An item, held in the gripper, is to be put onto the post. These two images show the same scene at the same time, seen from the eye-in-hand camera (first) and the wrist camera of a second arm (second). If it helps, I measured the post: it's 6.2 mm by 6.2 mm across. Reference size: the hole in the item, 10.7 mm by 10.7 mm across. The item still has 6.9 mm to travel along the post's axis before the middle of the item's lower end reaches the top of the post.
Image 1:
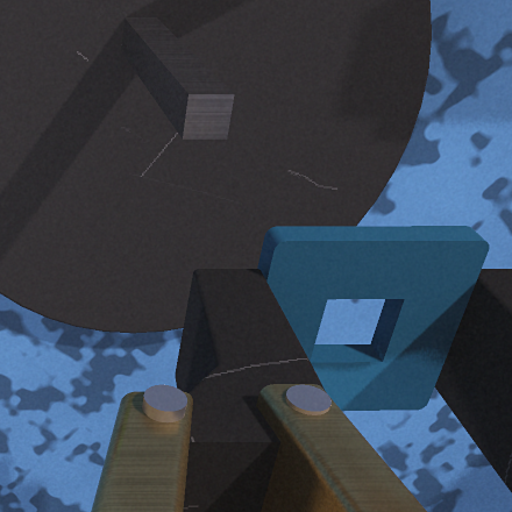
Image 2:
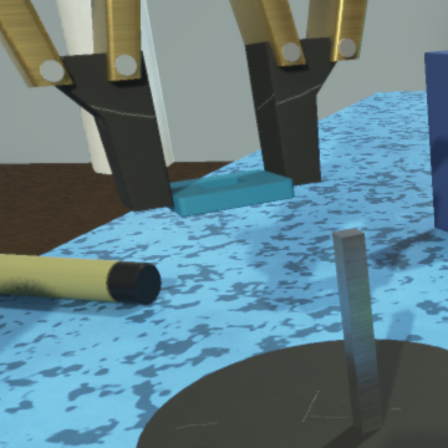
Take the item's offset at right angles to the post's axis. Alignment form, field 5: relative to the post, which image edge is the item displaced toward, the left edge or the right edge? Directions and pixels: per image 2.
Left edge
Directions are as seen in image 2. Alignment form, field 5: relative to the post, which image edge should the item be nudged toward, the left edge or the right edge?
Right edge
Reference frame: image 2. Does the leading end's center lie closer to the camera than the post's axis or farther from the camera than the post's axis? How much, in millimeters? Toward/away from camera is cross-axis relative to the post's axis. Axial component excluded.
19 mm farther
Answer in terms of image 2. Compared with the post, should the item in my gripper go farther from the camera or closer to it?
It should go closer to the camera.
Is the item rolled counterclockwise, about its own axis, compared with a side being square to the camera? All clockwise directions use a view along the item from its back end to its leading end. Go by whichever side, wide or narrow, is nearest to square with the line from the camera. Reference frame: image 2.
yes
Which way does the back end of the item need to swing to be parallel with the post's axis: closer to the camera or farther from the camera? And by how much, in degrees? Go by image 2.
3.3° closer
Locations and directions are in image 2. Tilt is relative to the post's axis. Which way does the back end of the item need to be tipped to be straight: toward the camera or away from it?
The back end needs to be tipped toward the camera.
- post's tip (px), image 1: [208, 116]
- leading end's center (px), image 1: [344, 314]
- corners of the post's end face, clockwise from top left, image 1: [188, 93], [234, 93], [227, 139], [182, 139]
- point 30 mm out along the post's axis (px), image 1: [275, 196]
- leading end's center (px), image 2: [225, 200]
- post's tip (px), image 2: [348, 232]
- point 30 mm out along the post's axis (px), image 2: [335, 110]
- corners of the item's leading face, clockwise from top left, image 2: [157, 202], [261, 185], [296, 197], [181, 217]
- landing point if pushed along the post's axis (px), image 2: [229, 225]
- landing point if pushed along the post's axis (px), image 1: [327, 292]
